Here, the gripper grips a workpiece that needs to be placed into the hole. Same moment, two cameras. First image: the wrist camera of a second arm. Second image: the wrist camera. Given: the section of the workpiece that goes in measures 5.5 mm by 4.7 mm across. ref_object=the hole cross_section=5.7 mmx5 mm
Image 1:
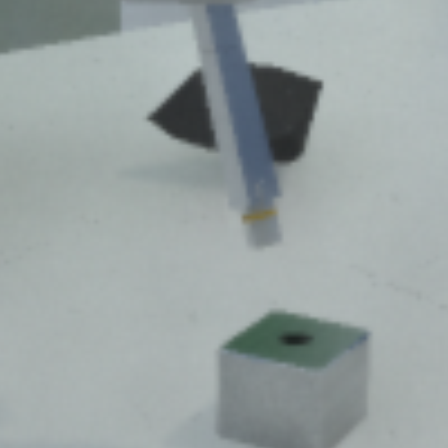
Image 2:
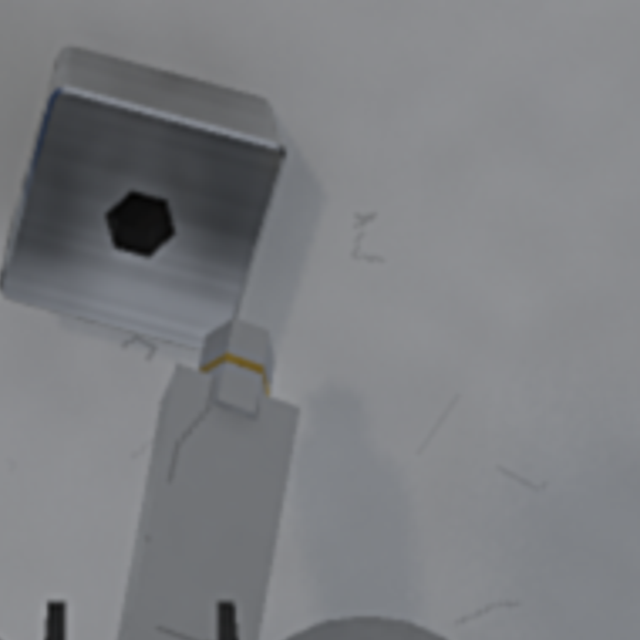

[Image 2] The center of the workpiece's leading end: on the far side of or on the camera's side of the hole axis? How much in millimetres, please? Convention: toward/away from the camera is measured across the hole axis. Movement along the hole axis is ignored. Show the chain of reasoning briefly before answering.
Image 2: tip at [240, 346], hole at [140, 224]
Image 1: tip at [265, 245], hole at [295, 339]
Let g be the gap along the axis, d the offset away from image 2's camera, and s the offset to the right in image 2
s ≈ 6.9 mm
In image 2 it looks 9.1 mm out along the axis: 0.3 g + 0.95 d - 0.07 s = 9.1
In image 1 it looks 14.4 mm out along the axis: 0.92 g + 0.04 d - 0.39 s = 14.4
Solving: g = 18.4 mm, d = 4.3 mm
So: 4.3 mm to the far side

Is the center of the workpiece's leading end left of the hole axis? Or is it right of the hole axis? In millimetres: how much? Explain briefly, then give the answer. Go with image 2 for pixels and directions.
Tip at [240, 346], hole at [140, 224]
Gap along the axis ≈ 18.4 mm
Pushed straight in, it lands at [227, 265]
Its miss has a component of 83.3 px right
Scale that way ≈ 12.13 px/mm
Offset = 83.3 / 12.13 = 6.9 mm
So: 6.9 mm right

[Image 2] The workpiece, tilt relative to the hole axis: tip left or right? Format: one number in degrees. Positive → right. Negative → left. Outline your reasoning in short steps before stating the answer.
Tip at [240, 346]
20 mm back along its center line: [206, 531]
If it were straight, that would be at [259, 461]
The difference has a component of 57.9 px left
At about 15.73 px/mm, that's 57.9 / 15.73 = 3.7 mm
Its back end leans asin(3.7 / 20) = 11° that way, so its tip points right
So: 11

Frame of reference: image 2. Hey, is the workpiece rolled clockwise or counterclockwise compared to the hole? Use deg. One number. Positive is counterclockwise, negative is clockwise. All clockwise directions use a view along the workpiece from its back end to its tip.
-4

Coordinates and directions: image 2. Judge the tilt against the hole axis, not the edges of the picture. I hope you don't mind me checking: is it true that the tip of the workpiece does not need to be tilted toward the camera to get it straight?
Yes

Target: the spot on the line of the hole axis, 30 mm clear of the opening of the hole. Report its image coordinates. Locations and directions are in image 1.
[298, 162]

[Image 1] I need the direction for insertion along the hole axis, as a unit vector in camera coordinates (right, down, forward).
[-0.01, 0.93, 0.38]

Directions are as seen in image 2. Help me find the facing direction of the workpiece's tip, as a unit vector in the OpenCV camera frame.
[0.20, -0.52, 0.83]

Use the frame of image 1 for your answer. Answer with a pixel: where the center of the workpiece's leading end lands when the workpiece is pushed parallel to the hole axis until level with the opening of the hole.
[264, 354]

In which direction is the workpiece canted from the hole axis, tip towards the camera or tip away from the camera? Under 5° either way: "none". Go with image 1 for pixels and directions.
towards

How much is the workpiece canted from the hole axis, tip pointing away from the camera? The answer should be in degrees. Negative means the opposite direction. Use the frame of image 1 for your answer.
-13
